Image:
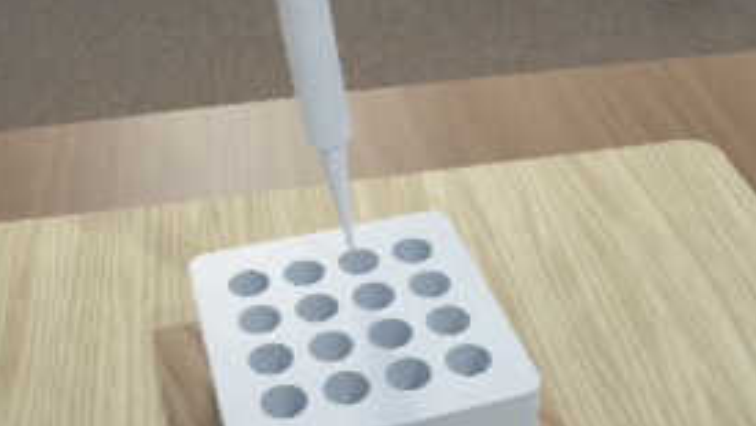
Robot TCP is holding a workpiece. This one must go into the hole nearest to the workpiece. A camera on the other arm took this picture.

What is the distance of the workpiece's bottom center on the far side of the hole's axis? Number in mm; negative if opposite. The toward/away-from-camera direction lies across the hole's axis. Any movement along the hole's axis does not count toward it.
-1.3

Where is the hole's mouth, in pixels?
(358, 261)

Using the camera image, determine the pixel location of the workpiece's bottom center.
(351, 248)

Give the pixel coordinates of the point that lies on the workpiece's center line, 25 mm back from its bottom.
(337, 177)

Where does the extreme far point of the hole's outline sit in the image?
(357, 248)

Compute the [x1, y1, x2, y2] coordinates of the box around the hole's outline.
[337, 248, 379, 274]

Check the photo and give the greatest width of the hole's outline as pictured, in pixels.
42

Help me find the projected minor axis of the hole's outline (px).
26

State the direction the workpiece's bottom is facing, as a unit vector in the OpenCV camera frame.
[0.10, 0.84, 0.53]

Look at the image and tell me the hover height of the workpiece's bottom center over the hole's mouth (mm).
6.1

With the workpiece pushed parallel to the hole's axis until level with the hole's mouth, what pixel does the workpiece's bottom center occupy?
(352, 264)

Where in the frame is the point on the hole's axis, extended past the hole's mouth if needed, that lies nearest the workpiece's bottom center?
(357, 245)

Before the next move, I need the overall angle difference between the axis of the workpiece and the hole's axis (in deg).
6.2
